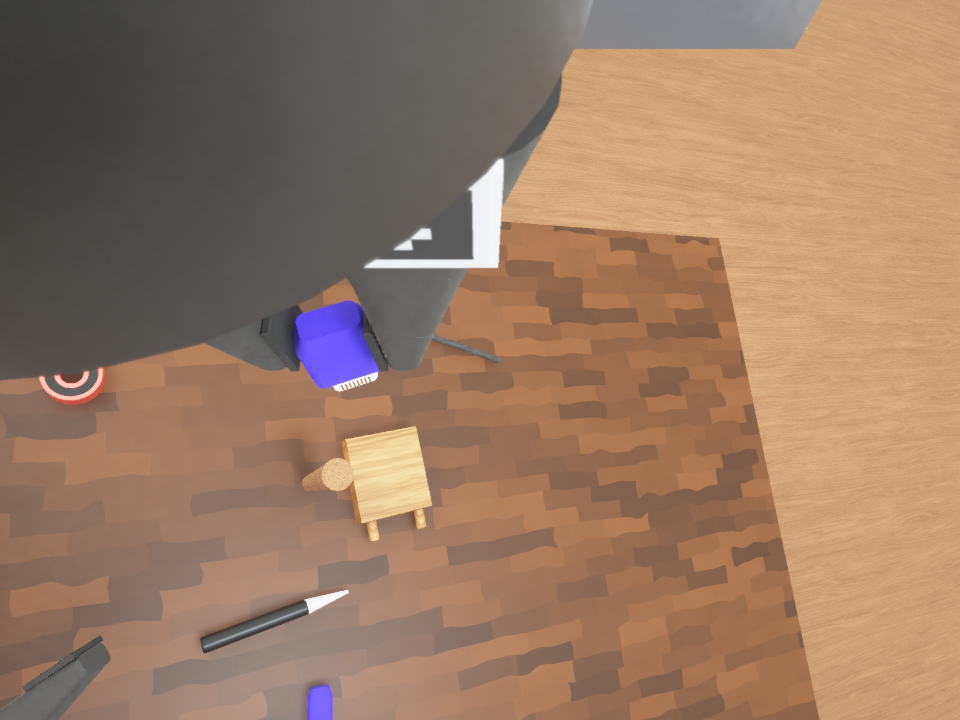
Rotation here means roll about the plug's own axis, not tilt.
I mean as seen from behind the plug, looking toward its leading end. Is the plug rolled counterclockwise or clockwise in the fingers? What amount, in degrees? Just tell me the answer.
counterclockwise, 19°

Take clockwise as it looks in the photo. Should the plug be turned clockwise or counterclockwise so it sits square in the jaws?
clockwise
